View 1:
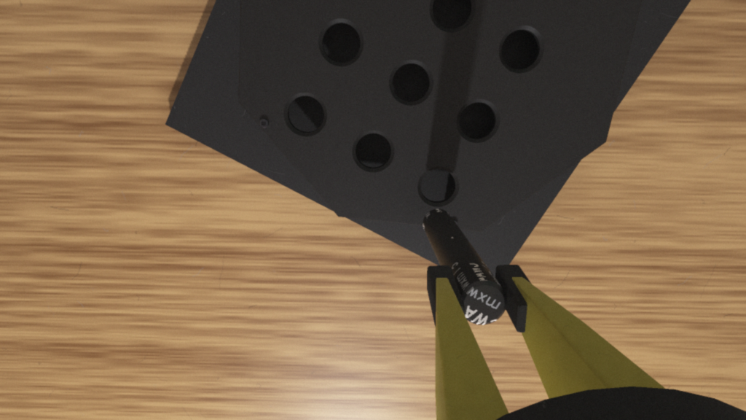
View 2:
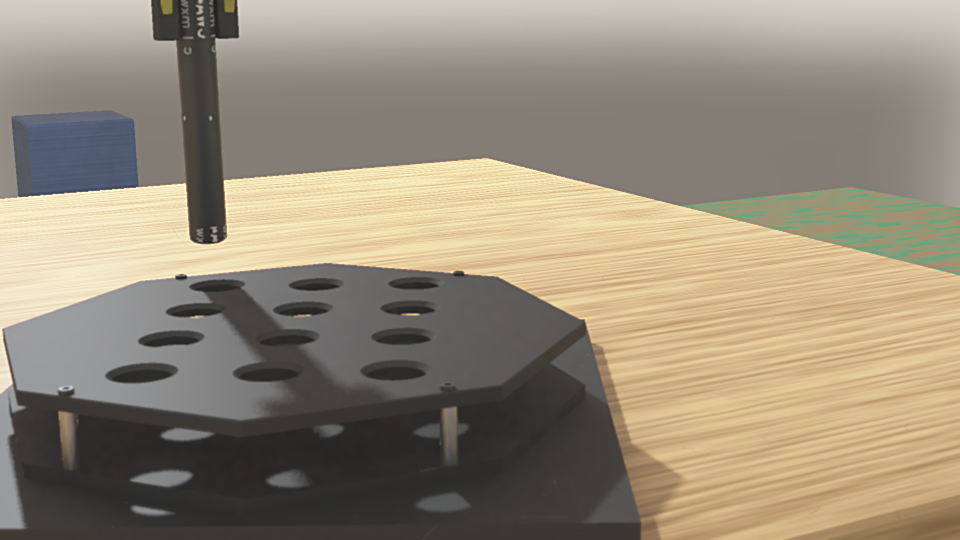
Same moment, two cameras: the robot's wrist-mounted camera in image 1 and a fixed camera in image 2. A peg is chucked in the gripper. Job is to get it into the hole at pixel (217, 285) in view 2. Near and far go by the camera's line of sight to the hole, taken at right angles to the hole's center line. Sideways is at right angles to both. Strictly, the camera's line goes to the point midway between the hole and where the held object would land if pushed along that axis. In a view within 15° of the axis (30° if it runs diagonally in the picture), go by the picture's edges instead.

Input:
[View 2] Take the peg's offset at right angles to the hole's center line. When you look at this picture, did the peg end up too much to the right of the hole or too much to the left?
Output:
left

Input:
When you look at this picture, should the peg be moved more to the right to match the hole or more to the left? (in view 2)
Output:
right

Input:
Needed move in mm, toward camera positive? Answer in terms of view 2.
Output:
14.0 mm

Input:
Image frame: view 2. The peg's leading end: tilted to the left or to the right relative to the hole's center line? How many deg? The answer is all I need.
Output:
0 degrees

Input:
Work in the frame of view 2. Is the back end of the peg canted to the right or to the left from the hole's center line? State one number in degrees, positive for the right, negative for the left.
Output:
0

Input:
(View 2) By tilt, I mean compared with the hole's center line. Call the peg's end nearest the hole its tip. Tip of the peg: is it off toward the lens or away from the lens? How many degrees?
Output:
Away from the lens, 4°

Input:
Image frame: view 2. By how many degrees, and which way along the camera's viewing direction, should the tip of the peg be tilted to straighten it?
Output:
4° toward the camera
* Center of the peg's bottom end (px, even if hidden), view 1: [437, 222]
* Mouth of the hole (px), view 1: [438, 186]
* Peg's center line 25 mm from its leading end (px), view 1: [445, 237]
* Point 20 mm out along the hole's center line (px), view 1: [443, 197]
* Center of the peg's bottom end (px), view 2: [208, 240]
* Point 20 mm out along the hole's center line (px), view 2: [214, 233]
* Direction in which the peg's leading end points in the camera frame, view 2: [0.00, 0.96, 0.29]
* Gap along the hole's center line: 15.0 mm
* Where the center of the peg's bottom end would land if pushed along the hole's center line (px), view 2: [210, 277]
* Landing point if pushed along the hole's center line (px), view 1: [433, 213]
